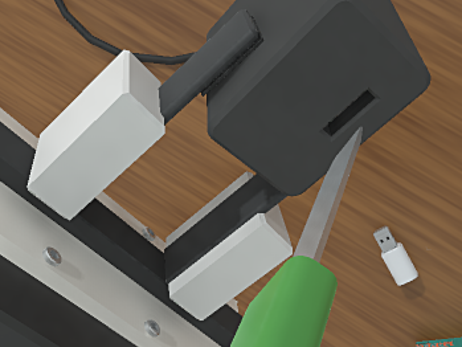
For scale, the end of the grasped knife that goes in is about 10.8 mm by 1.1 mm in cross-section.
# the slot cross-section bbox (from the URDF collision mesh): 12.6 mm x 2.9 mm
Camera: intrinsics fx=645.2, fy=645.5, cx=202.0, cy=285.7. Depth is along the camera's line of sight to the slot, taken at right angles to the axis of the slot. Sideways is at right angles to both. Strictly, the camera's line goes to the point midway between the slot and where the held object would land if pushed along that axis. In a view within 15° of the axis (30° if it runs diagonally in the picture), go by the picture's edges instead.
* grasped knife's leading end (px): [348, 142]
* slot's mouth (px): [349, 115]
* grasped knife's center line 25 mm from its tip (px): [327, 199]
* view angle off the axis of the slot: 32 degrees
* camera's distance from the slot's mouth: 14.9 cm
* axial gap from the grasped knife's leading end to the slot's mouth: 7.2 mm
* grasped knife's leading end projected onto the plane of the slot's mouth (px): [343, 125]
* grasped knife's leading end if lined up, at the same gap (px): [354, 133]
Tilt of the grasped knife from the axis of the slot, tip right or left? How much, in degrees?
15 degrees right
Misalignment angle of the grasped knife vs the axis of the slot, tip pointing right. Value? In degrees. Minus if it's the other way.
+15
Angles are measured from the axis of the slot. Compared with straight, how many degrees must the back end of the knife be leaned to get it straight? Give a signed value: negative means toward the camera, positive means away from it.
+13°
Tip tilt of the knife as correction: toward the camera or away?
As correction, the tip should be tilted 13° toward the camera.
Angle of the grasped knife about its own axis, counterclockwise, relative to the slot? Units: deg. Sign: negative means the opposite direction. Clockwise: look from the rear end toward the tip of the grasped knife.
+13
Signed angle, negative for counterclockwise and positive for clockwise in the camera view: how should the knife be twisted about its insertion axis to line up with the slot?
13°
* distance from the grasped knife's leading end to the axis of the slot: 2.5 mm
